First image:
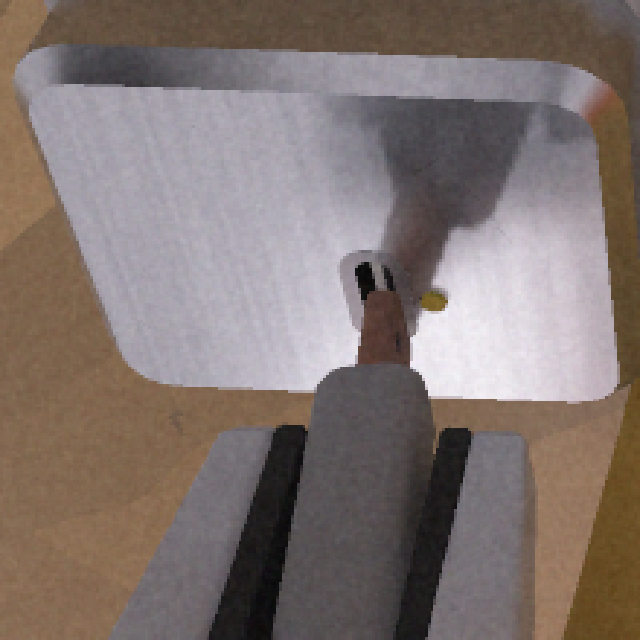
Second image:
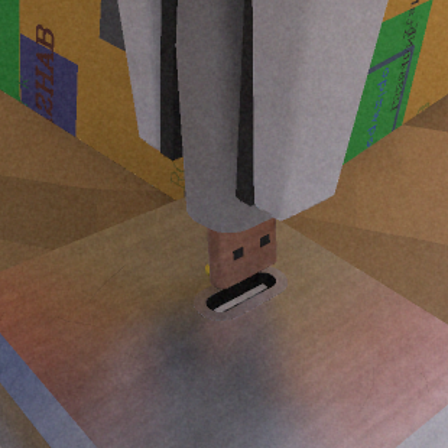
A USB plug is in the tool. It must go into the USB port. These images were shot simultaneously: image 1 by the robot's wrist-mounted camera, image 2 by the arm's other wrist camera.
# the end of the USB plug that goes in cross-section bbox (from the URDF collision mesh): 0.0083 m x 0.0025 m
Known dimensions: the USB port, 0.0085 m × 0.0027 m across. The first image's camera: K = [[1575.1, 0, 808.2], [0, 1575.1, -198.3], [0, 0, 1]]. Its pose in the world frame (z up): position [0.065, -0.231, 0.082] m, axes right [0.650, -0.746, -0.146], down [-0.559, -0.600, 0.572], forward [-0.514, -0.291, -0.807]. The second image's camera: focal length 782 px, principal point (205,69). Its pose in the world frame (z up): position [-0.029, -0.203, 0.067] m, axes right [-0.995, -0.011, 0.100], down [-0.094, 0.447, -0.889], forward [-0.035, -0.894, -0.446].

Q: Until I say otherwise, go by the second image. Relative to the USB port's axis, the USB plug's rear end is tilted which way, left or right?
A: Left
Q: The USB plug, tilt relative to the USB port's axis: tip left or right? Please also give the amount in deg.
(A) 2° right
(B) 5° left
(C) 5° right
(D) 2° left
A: C
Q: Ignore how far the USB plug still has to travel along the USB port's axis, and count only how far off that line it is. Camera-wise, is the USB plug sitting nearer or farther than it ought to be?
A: farther
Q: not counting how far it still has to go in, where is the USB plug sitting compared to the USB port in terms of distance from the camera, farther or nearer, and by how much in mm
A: farther, 1.5 mm
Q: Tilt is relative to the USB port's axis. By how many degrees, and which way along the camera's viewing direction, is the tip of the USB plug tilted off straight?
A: 6° toward the camera
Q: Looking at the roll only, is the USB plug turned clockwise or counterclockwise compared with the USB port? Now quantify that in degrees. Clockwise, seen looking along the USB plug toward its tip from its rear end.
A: Counterclockwise, 1°
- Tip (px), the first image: (389,321)
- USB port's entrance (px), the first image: (379,297)
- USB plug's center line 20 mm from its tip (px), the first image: (353,585)
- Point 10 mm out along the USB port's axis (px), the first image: (341,417)
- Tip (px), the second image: (244,272)
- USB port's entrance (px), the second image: (241,291)
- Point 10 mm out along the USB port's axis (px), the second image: (246,205)
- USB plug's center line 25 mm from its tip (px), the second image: (233,30)
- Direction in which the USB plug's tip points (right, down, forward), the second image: [0.05, 0.96, 0.27]
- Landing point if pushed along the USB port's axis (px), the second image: (243,282)
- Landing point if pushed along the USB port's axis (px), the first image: (393,308)
